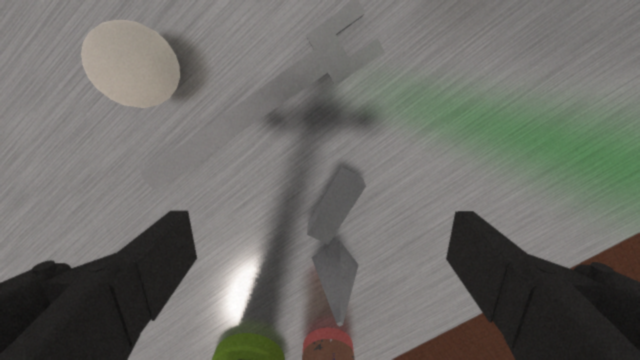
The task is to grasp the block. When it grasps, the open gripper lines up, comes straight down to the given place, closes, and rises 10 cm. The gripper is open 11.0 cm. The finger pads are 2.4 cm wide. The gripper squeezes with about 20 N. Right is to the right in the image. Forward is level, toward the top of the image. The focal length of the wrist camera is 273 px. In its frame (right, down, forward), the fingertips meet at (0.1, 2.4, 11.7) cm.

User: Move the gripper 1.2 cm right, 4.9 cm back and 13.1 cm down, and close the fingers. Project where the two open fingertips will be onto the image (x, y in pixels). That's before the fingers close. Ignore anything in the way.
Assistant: (276, 204) and (393, 204)

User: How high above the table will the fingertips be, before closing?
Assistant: 1.2 cm

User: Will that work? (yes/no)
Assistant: yes

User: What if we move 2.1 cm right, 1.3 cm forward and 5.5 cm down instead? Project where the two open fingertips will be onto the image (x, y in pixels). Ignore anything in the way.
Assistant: (264, 167) and (448, 167)

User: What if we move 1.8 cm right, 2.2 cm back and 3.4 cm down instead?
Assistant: (257, 235) and (448, 235)
